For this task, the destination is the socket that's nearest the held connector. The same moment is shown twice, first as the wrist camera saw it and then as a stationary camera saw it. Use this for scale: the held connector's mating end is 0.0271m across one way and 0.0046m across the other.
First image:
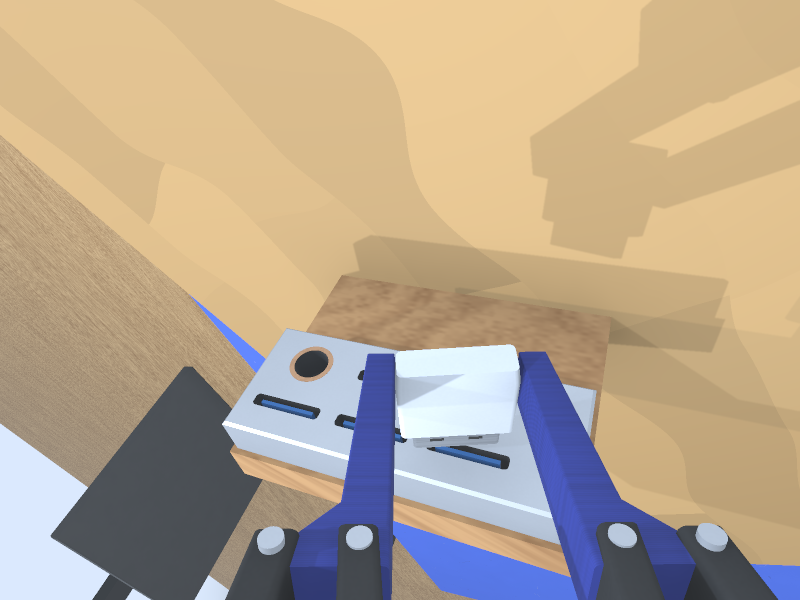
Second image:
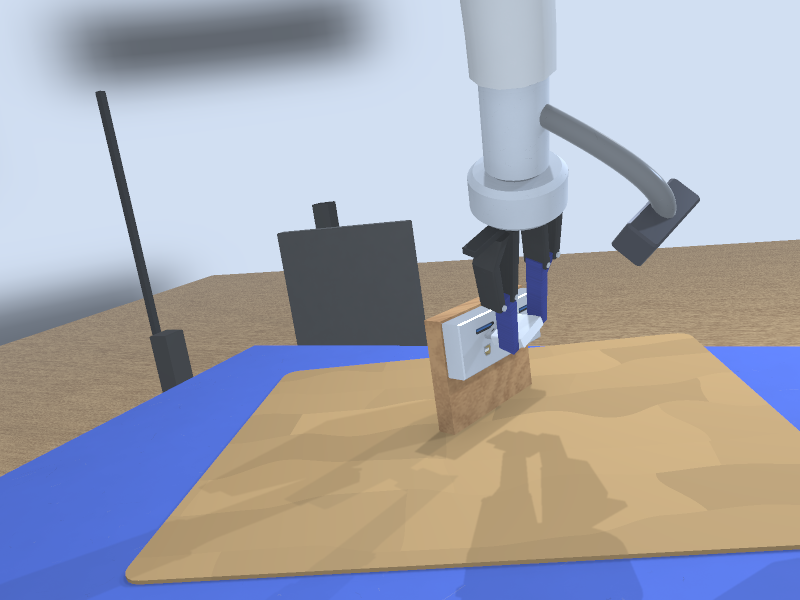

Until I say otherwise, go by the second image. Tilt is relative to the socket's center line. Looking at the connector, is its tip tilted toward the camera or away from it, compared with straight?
away
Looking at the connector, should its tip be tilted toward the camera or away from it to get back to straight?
toward
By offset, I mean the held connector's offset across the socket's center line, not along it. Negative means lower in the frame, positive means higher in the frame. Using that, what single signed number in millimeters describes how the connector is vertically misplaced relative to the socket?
+0.9 mm
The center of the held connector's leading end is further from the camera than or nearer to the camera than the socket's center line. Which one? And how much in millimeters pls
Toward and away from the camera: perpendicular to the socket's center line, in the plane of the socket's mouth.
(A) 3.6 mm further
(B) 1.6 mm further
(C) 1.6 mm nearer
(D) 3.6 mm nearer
A
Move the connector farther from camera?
No
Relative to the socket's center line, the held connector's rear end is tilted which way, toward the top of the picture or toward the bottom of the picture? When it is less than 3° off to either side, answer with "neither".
neither
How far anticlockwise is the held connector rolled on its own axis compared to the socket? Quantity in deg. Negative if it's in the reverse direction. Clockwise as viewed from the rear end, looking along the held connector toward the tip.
22
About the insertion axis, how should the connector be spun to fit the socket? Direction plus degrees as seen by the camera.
CW 22°
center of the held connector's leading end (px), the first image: (455, 439)
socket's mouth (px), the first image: (467, 452)
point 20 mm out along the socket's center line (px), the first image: (464, 418)
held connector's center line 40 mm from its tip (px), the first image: (456, 364)
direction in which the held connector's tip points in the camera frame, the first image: [0.07, 0.69, 0.72]
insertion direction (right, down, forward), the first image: [0.13, 0.71, 0.69]
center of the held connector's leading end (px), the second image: (493, 327)
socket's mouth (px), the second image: (485, 327)
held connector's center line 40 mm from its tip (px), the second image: (530, 331)
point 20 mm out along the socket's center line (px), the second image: (504, 329)
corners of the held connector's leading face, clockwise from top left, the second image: (500, 316), (502, 320), (485, 339), (483, 335)
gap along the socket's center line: 5.8 mm
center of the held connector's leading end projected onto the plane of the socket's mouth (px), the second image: (487, 327)
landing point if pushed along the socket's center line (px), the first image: (456, 449)
